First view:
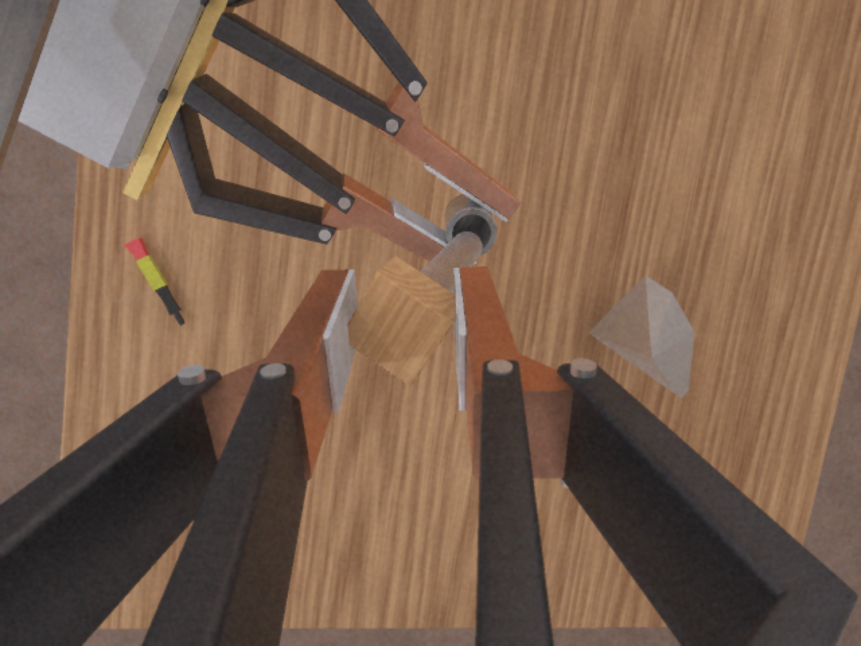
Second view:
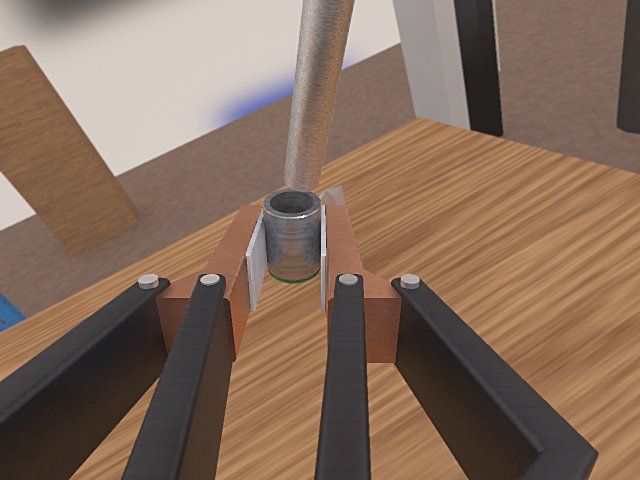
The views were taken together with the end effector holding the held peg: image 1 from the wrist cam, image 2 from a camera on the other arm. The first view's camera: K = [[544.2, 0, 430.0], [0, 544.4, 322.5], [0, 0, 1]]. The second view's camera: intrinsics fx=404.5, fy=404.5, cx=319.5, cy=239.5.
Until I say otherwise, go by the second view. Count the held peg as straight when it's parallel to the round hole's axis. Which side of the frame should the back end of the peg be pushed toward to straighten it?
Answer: Left
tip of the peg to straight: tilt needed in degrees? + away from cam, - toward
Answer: -14.2°
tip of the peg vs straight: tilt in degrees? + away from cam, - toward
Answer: +14.2°
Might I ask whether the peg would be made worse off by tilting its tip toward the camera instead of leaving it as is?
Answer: No
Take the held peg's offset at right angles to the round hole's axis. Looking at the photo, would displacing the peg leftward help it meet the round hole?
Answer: Yes
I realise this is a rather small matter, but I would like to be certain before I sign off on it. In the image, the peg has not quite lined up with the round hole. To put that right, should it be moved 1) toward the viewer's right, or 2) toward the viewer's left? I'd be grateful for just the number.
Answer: 2
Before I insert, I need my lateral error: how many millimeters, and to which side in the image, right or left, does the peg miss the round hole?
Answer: 3.5 mm, right
